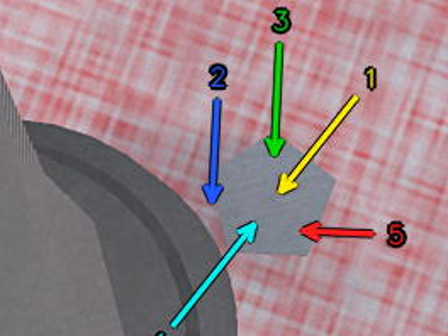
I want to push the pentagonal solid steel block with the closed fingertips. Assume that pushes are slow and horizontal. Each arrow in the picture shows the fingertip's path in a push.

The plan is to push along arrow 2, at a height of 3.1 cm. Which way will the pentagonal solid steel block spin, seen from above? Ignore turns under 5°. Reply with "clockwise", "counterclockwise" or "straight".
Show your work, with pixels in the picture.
The push goes from (217, 100) to (212, 200).
In the picture, it goes mostly down.
The center of mass is at (271, 201).
The push's line passes left of the center of mass.
Pushing down, left of the center of mass, turns it counterclockwise.
Answer: counterclockwise
